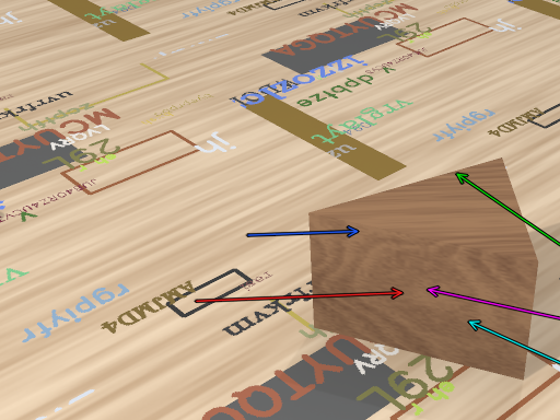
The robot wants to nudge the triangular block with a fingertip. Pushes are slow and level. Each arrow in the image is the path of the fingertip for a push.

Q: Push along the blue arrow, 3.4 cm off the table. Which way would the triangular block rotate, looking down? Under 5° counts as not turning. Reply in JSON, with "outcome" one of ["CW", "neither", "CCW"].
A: {"outcome": "neither"}

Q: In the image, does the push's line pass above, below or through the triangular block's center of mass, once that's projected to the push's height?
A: Through it

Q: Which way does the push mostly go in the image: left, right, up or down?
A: right

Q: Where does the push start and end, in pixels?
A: From (248, 235) to (357, 231)
